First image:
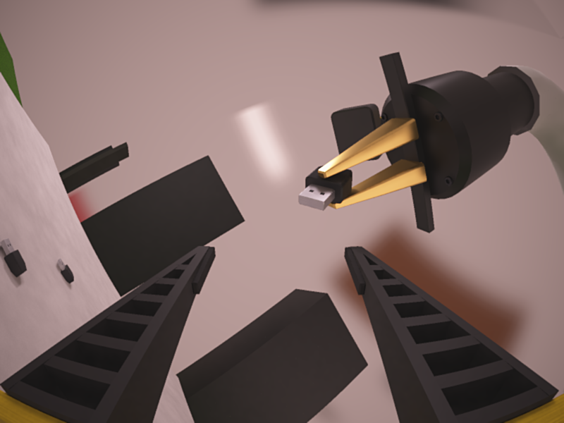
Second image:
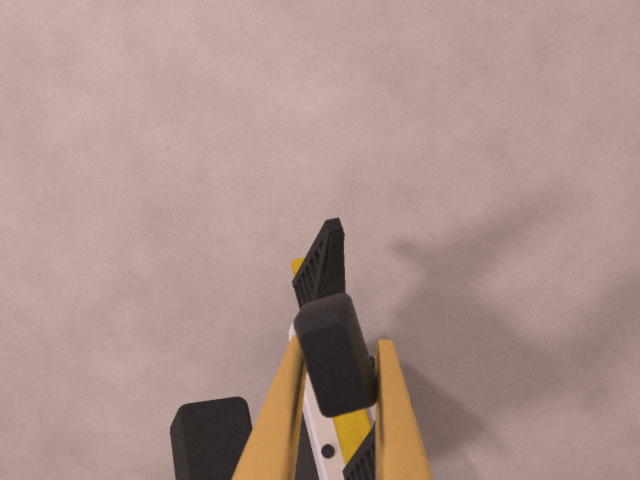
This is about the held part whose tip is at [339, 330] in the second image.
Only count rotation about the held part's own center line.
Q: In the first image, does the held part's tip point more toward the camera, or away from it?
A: toward
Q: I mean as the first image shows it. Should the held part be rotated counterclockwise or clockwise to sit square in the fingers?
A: counterclockwise
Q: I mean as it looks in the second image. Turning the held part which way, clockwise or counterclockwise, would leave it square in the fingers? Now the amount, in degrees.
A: 20° clockwise
